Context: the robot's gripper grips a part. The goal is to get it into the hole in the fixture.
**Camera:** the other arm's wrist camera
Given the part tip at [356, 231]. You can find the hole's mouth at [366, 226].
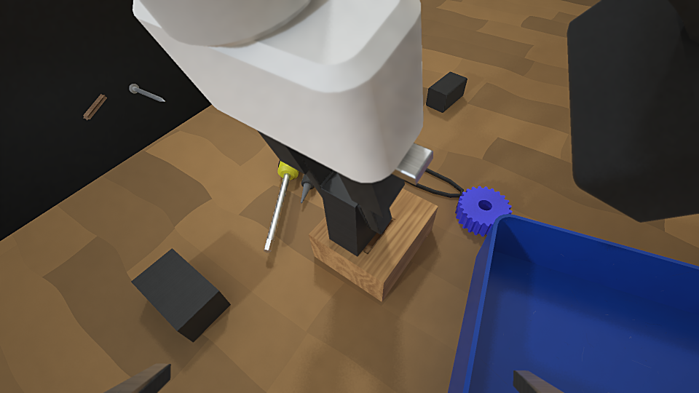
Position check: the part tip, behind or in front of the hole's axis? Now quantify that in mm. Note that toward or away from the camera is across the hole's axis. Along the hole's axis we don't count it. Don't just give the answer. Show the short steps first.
Bottom at [356, 231], hole at [366, 226]
Gap along the axis ≈ 0.2 mm
Pushed straight in, it lands at [356, 231]
Its miss has a component of 4.8 px toward the viewer
Scale that way ≈ 1.13 px/mm
Offset = 4.8 / 1.13 = 4.2 mm
Final answer: in front, 4.2 mm

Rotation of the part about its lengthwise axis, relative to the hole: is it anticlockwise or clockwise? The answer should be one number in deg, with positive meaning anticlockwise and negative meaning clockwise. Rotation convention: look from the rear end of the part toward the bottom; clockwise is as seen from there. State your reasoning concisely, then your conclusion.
Across its bottom, its midline runs from [343, 223] to [371, 240]
Matched to the hole, that would run from [343, 223] to [371, 240]
So it's rolled about 0°
Final answer: 0
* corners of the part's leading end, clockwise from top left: [356, 208], [383, 224], [357, 257], [329, 239]
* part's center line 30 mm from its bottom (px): [355, 206]
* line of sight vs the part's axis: 33°
